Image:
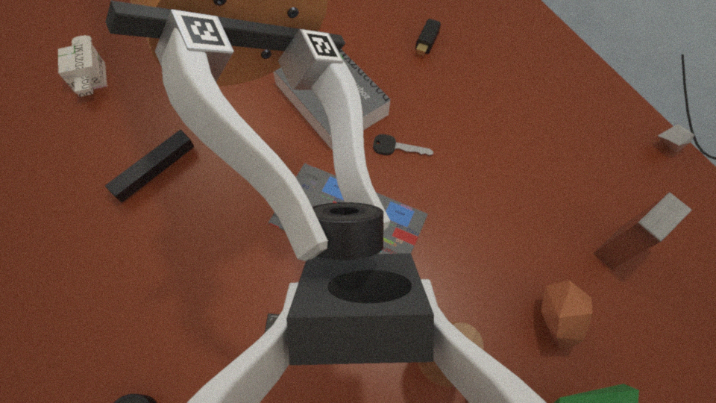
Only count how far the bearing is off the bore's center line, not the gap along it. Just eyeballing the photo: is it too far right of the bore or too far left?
It's too far left.
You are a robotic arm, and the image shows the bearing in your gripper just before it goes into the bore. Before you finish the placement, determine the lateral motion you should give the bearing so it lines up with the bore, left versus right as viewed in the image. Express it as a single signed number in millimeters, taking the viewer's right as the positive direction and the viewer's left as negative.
+8.5 mm
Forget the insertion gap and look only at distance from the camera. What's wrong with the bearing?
Too far from the camera.
